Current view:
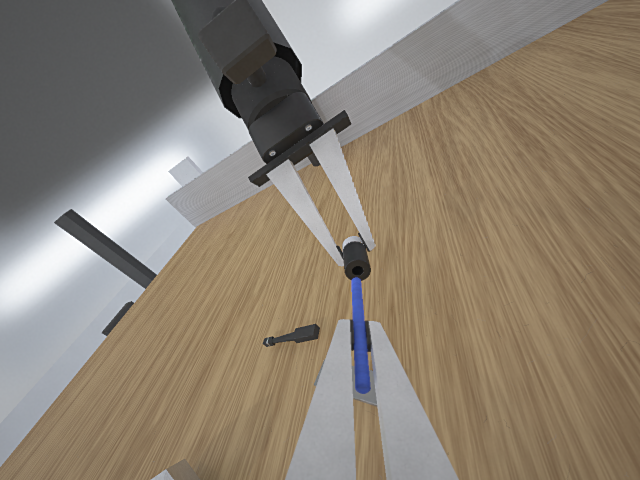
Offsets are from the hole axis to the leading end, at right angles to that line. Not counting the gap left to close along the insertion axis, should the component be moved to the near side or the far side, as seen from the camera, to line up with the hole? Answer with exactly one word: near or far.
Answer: far

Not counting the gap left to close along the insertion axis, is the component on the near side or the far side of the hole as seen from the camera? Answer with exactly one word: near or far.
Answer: near

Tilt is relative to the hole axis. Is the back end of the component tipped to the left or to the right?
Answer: left

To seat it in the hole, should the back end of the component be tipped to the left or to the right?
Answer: right

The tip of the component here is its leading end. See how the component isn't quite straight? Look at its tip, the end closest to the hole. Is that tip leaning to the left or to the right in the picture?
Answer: Right

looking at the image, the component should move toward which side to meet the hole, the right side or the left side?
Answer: the right side

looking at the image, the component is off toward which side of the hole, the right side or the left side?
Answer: the left side

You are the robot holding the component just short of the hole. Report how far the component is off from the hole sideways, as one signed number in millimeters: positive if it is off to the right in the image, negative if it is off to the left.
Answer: -1.9 mm
